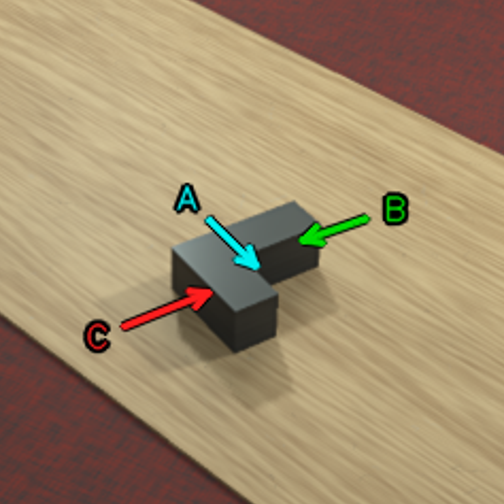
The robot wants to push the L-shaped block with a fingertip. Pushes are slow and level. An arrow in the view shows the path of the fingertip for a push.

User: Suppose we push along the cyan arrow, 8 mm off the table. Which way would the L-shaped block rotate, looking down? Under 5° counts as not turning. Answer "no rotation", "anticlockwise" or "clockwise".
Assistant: clockwise
